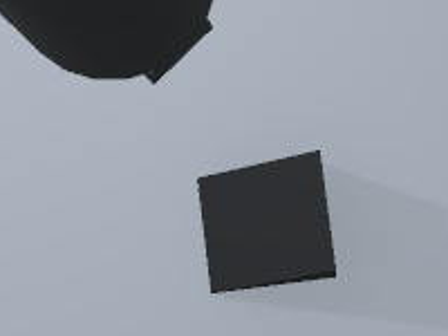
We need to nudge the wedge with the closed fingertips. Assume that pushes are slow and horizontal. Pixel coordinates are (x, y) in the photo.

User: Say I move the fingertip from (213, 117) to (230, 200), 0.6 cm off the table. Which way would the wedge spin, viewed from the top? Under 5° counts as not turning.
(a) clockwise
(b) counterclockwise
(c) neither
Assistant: b
